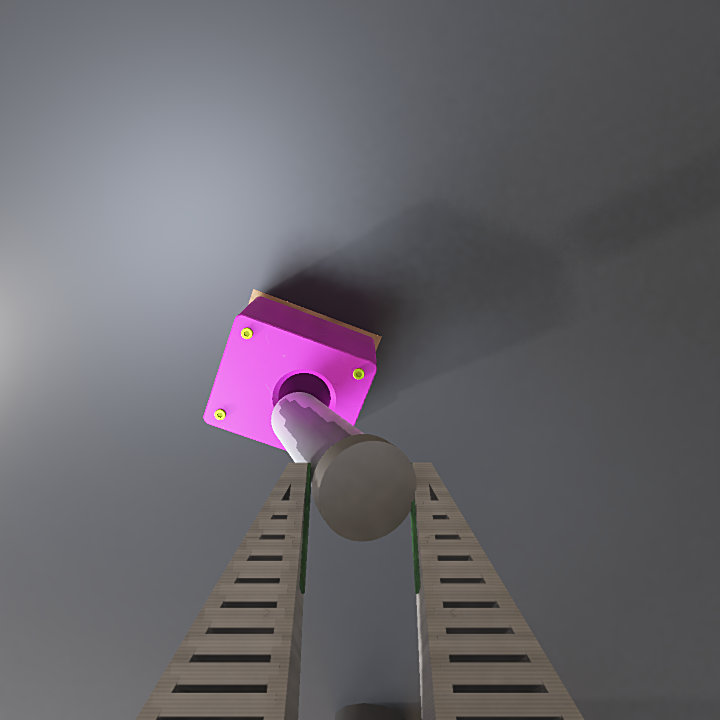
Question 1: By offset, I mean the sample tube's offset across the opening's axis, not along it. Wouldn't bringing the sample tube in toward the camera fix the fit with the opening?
Yes
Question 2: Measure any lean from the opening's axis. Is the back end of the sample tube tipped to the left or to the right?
right
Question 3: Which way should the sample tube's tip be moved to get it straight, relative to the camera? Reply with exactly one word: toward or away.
toward
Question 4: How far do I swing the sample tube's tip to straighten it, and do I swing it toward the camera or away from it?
15°, toward the camera
